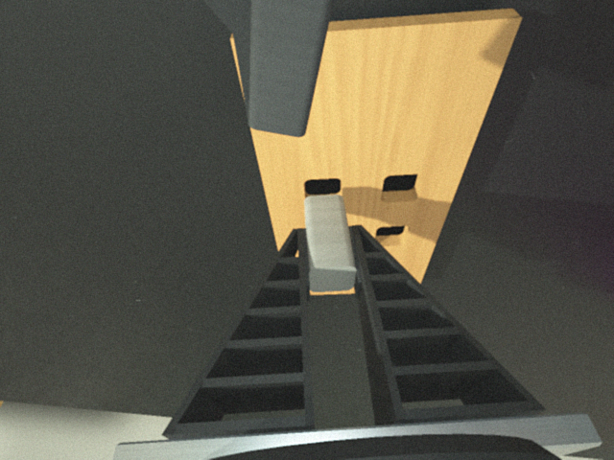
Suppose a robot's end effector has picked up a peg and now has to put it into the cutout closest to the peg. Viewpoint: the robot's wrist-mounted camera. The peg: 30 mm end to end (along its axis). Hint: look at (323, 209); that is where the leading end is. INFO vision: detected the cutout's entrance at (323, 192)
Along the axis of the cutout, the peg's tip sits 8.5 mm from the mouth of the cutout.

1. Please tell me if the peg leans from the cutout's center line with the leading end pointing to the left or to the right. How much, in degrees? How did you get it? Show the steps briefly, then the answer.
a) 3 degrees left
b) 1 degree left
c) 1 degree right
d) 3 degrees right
Leading end at (323, 209)
20 mm back along its center line: (329, 253)
If it were straight, that would be at (325, 254)
The difference has a component of 3.2 px to the right
At about 3.08 px/mm, that's 3.2 / 3.08 = 1.0 mm
Its back end leans asin(1.0 / 20) = 3° that way, so its leading end points to the left
Answer: a
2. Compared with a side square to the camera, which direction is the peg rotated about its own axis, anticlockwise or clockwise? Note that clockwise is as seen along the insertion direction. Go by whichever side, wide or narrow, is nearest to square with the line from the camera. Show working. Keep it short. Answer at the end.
Across its leading end, its midline runs from (304, 210) to (343, 208)
Square to the camera, that would run from (304, 211) to (343, 206)
So it's rolled about 5° clockwise
Answer: clockwise
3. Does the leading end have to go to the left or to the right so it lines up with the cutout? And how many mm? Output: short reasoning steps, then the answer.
Leading end at (323, 209), cutout at (323, 192)
Gap along the axis ≈ 8.5 mm
Pushed straight in, it lands at (323, 192)
Its miss has a component of 0.2 px to the left
Scale that way ≈ 2.65 px/mm
Offset = 0.2 / 2.65 = 0.1 mm
Answer: 0.1 mm right
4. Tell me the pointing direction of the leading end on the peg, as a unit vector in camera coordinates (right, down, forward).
[-0.05, -0.76, 0.65]
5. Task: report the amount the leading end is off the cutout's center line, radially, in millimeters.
0.1
